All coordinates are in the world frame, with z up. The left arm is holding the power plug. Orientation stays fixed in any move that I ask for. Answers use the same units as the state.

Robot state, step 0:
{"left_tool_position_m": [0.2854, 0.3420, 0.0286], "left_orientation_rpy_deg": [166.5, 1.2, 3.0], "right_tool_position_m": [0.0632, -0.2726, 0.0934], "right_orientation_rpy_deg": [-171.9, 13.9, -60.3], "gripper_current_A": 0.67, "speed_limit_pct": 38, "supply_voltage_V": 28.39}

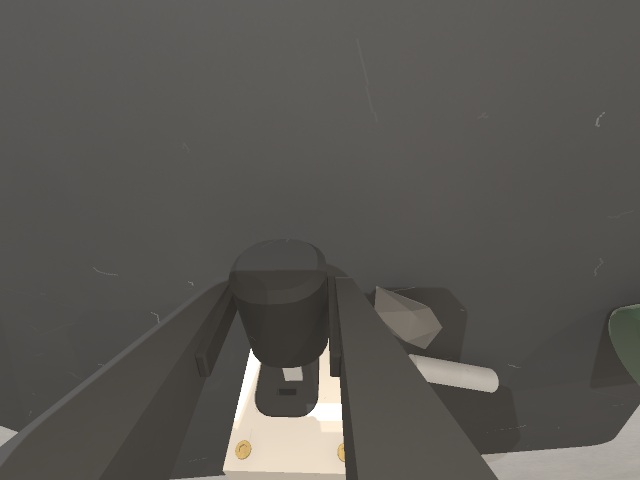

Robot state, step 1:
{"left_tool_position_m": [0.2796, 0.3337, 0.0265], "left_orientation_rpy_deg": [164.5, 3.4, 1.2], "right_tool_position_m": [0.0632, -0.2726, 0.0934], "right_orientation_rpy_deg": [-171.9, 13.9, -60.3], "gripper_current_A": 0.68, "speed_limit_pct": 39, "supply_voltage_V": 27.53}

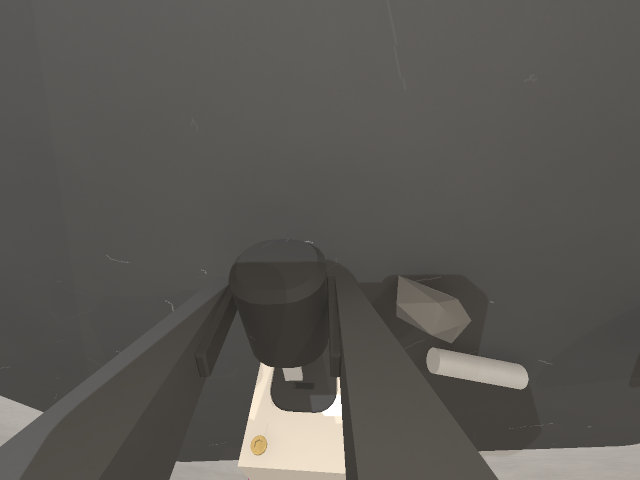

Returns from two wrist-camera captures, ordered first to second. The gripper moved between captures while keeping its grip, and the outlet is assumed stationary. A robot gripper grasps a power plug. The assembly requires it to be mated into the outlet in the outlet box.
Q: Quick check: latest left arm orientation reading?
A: [164.5, 3.4, 1.2]
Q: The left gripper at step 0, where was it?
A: [0.2854, 0.3420, 0.0286]
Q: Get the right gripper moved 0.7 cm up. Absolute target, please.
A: [0.0632, -0.2726, 0.1004]
